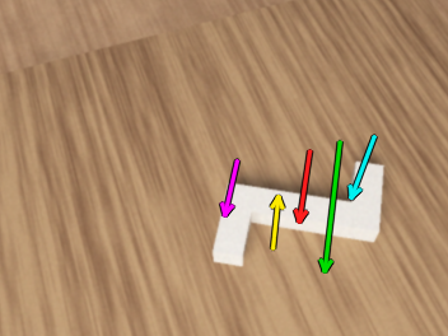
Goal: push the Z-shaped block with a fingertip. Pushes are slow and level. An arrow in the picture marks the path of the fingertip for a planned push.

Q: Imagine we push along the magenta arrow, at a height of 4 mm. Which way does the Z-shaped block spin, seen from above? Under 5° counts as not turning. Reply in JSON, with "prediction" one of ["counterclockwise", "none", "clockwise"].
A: {"prediction": "counterclockwise"}
